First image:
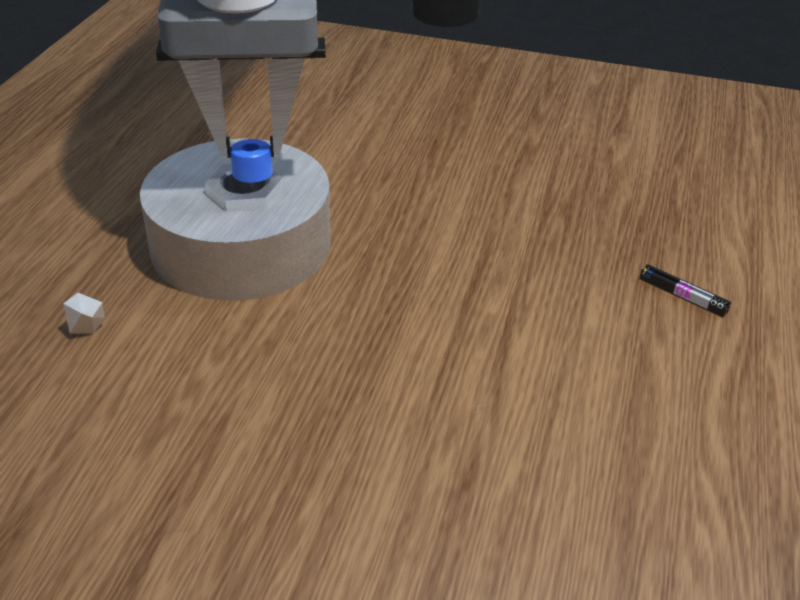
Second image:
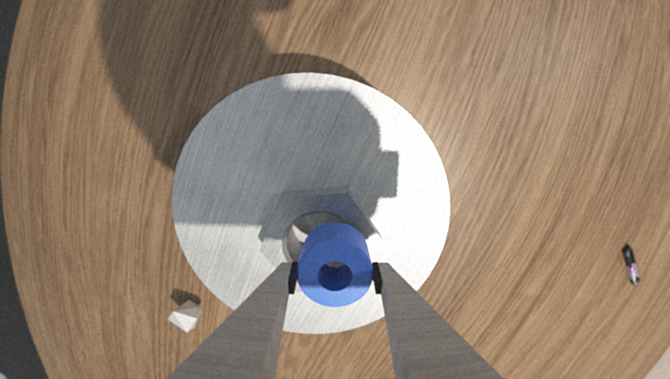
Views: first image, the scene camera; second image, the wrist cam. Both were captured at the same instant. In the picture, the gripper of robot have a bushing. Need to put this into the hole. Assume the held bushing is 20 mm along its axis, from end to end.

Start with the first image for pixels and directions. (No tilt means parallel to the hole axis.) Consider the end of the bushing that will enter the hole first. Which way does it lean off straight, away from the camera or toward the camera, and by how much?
Toward the camera, 5°
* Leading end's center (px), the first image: [252, 172]
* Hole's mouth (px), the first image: [243, 180]
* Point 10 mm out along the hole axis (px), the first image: [242, 168]
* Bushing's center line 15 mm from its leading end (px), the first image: [250, 153]
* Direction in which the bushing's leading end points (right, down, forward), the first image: [-0.01, 0.82, 0.58]
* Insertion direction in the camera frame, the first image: [-0.02, 0.77, 0.64]
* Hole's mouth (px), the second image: [320, 246]
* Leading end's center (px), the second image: [335, 253]
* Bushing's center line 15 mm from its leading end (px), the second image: [335, 270]
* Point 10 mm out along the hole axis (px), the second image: [319, 258]
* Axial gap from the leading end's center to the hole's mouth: 6.2 mm
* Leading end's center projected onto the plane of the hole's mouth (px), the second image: [335, 247]
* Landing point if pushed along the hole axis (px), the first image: [253, 180]
